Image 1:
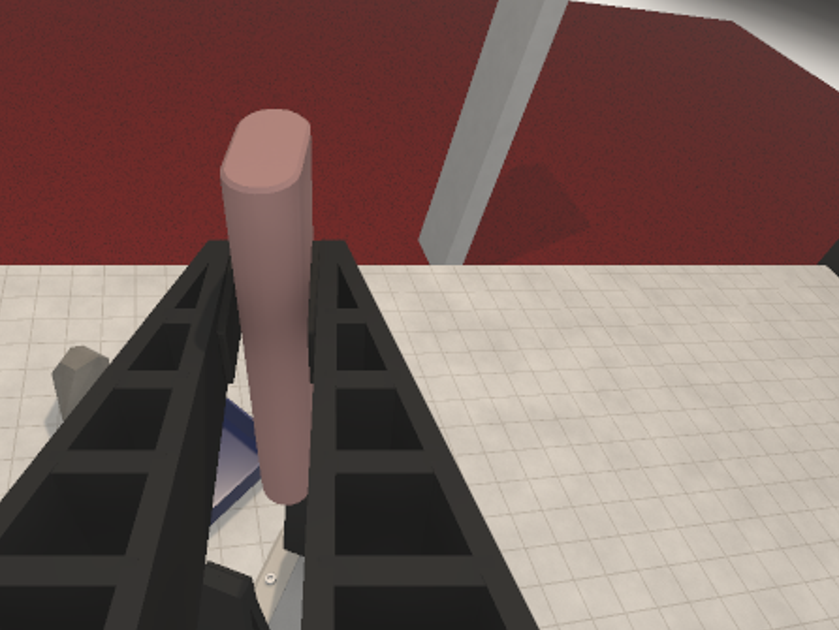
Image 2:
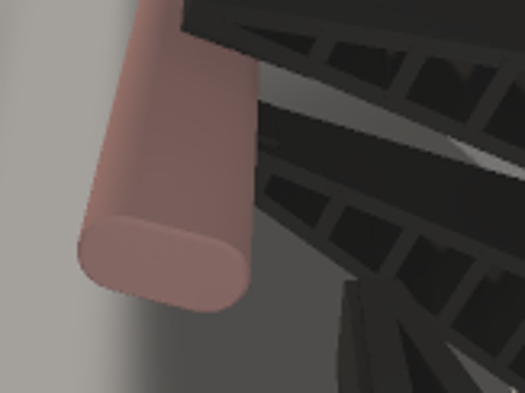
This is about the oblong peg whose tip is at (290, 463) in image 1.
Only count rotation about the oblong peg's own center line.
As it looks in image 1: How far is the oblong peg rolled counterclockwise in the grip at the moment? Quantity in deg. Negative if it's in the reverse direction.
-6
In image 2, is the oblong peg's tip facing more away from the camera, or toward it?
toward
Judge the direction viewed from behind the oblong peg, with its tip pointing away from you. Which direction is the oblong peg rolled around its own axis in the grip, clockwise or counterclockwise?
clockwise
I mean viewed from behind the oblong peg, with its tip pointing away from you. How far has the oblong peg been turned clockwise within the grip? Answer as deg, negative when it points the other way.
6
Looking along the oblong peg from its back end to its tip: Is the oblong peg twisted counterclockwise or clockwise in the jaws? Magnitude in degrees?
clockwise, 6°
